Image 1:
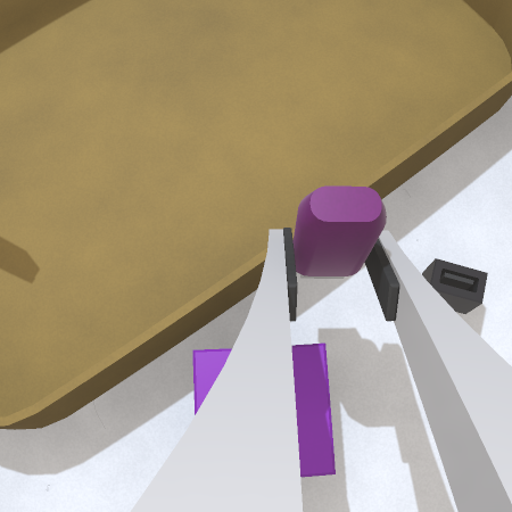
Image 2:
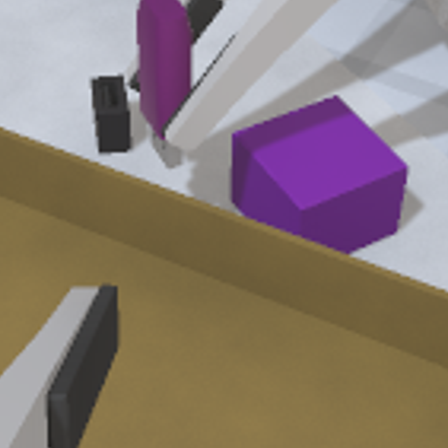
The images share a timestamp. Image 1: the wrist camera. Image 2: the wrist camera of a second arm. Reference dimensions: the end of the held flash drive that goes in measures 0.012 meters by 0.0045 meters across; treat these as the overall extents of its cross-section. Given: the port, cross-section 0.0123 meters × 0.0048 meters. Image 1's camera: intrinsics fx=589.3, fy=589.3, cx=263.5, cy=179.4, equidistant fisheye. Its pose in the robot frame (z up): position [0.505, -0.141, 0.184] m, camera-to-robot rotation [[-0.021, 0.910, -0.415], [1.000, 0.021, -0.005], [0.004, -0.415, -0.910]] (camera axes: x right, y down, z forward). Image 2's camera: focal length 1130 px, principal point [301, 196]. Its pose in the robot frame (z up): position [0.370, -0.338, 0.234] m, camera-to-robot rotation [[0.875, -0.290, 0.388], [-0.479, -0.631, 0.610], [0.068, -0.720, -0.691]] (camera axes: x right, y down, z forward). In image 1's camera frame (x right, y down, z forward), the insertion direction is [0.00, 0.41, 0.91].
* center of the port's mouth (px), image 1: [459, 280]
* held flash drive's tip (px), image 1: [322, 270]
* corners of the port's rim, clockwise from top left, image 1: [442, 268], [479, 278], [476, 293], [439, 282]
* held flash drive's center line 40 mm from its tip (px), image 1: [340, 220]
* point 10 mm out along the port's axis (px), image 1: [470, 271]
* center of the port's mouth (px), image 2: [109, 93]
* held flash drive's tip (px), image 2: [166, 154]
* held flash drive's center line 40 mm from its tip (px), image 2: [164, 34]
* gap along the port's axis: 11 mm
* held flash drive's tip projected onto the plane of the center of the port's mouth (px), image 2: [167, 182]
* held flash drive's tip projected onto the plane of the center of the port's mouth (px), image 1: [318, 280]

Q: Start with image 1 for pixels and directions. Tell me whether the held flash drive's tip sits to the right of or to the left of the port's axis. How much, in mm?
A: left, 43 mm

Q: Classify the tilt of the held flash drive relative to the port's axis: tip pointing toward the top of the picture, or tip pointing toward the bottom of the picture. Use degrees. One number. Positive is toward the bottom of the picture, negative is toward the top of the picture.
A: 0

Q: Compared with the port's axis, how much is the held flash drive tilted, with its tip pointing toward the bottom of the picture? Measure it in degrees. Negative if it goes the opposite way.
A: 0

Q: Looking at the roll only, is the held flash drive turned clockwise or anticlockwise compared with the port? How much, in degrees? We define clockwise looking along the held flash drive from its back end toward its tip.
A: anticlockwise, 16°

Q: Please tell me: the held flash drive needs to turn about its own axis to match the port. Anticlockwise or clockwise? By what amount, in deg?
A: clockwise, 16°
